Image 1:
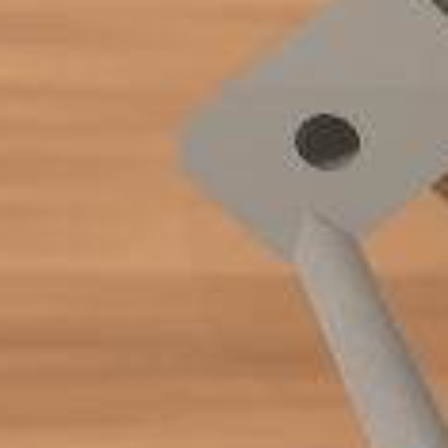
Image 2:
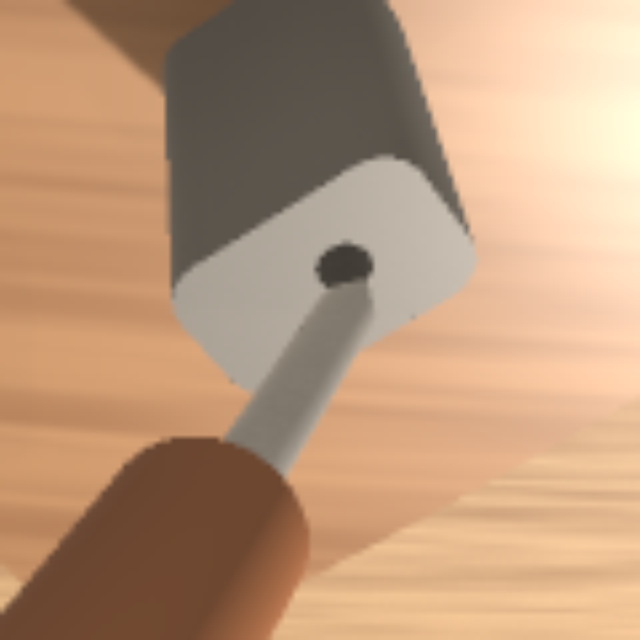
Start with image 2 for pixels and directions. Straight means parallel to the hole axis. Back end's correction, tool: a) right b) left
a
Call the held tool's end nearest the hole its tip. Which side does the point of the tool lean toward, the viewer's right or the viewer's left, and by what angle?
The viewer's right, 15°
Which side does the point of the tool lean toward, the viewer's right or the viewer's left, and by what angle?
The viewer's right, 15°
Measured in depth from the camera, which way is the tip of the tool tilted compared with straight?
Away from the camera
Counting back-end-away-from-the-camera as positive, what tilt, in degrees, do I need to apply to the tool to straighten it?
19 degrees
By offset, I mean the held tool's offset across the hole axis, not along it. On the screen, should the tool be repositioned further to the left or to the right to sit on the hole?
It should be repositioned further to the left.
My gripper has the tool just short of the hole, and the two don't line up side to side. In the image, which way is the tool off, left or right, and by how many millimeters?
Right, 1.3 mm
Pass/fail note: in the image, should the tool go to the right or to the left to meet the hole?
To the left
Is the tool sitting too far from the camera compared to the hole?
No
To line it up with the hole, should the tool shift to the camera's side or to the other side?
the other side
